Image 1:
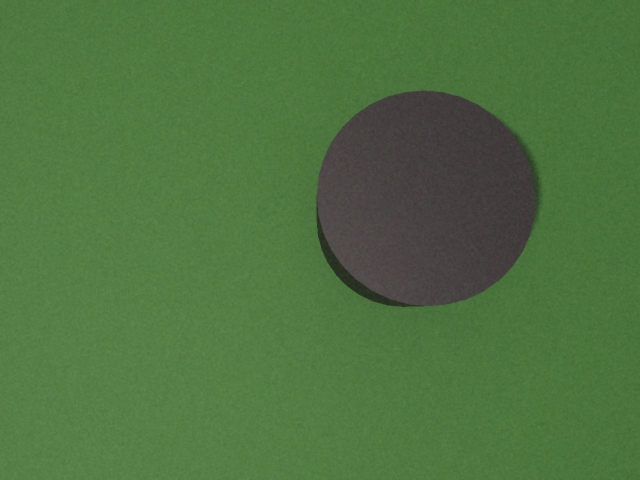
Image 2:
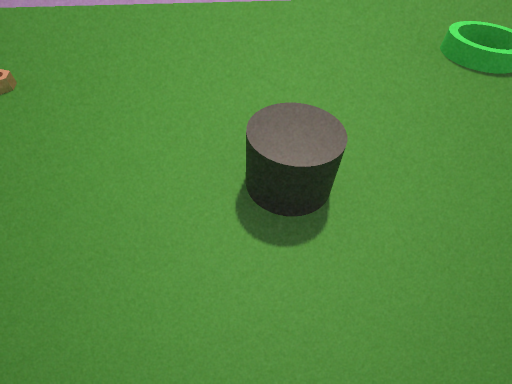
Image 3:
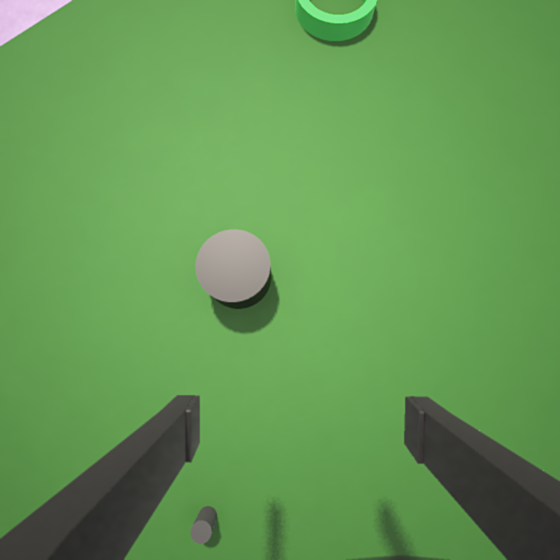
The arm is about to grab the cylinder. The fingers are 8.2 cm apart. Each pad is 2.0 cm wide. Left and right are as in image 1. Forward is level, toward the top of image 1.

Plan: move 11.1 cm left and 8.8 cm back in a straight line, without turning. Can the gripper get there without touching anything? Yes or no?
Yes
